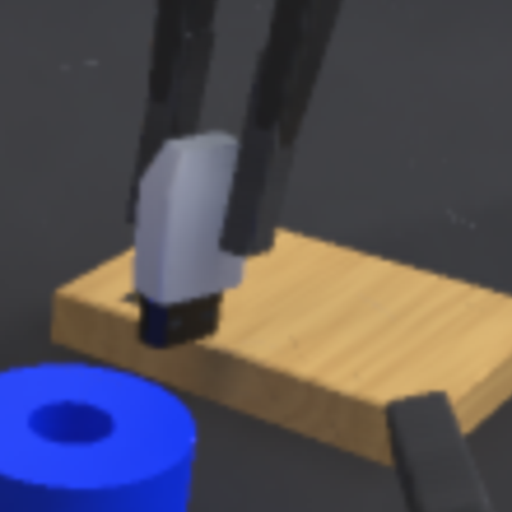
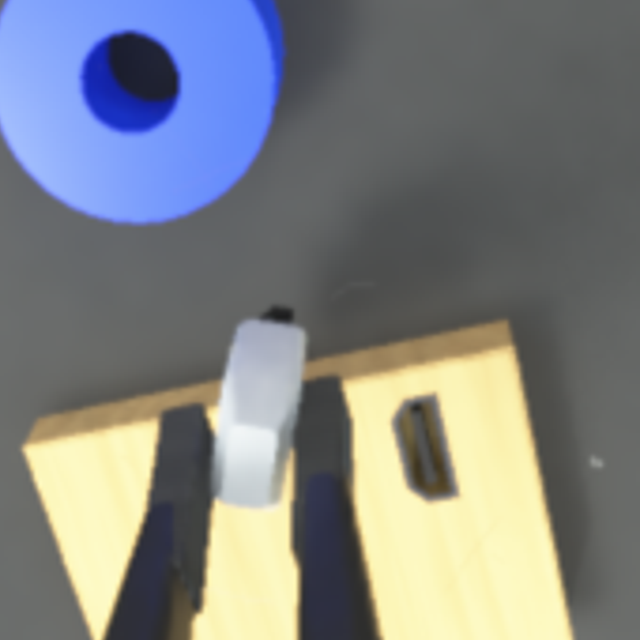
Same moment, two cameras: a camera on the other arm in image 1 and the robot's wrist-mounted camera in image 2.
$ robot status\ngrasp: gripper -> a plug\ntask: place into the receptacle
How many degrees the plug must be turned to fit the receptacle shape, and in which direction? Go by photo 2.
22° counterclockwise
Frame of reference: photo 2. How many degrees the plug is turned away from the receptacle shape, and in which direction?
22° clockwise
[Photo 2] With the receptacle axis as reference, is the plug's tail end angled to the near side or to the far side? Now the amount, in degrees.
0°
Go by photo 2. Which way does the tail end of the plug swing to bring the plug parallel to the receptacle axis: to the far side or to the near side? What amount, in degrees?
0°
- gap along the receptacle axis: 3.7 mm
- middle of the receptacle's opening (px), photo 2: (423, 450)
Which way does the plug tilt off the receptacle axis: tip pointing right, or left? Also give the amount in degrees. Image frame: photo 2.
0°
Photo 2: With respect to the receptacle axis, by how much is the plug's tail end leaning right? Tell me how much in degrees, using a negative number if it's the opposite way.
0
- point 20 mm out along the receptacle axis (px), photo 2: (428, 523)
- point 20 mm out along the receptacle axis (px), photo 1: (173, 180)
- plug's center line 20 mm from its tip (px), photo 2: (257, 419)
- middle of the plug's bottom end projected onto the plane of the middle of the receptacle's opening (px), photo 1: (178, 358)
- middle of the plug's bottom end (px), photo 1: (181, 337)
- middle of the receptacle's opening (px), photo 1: (162, 289)
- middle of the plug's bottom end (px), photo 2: (270, 354)
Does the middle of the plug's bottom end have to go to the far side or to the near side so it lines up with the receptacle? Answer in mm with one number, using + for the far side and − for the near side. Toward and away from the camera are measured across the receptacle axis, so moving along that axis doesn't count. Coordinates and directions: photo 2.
14.9
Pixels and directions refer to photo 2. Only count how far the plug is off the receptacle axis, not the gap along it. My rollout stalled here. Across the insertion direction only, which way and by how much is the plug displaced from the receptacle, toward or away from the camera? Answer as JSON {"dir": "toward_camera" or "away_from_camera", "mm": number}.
{"dir": "toward_camera", "mm": 14.9}
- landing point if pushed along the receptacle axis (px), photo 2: (272, 343)
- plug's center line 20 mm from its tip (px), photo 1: (193, 220)
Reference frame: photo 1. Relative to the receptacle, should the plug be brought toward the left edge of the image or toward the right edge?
It should be brought toward the left edge.
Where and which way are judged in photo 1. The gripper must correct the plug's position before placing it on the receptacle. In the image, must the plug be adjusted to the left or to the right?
To the left
